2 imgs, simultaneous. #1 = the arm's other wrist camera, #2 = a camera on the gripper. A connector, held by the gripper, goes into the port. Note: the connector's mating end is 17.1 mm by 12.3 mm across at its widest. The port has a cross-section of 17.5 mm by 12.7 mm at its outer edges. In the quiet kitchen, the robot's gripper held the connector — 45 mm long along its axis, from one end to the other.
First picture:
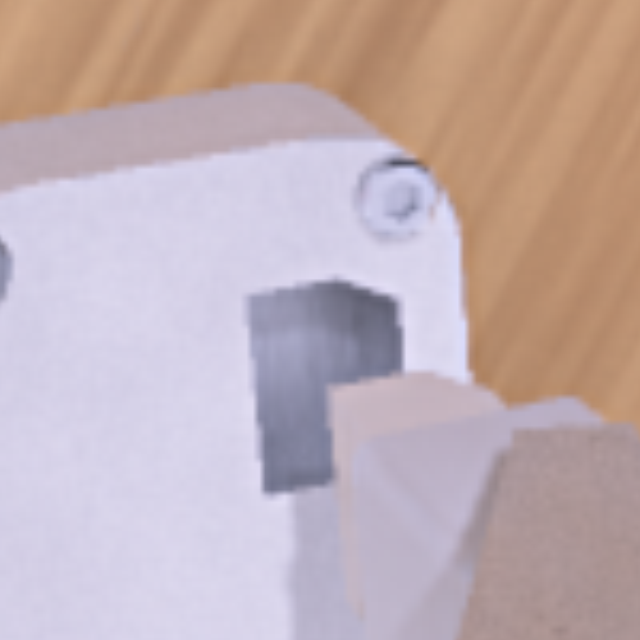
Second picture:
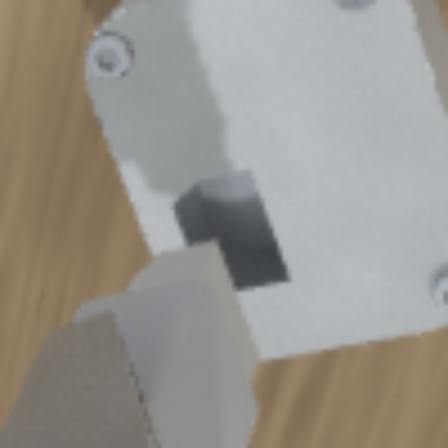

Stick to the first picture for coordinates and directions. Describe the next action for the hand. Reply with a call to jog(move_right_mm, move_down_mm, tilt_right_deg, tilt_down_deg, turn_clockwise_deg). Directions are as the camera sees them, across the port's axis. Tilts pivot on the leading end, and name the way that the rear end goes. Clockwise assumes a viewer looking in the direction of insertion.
jog(0.2, 0.0, 0, 0, 0)
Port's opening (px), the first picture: (330, 383)
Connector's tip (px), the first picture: (415, 479)
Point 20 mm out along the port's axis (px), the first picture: (413, 473)
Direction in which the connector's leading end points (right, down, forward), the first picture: [-0.35, -0.26, 0.90]
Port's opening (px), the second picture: (228, 234)
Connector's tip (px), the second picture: (194, 307)
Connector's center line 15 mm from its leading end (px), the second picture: (164, 369)
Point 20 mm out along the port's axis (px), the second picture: (194, 303)
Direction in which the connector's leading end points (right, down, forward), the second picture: [0.32, -0.41, 0.85]
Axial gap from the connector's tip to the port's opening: 21.0 mm
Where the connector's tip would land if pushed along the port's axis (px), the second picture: (229, 234)
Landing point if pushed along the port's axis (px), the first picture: (327, 383)
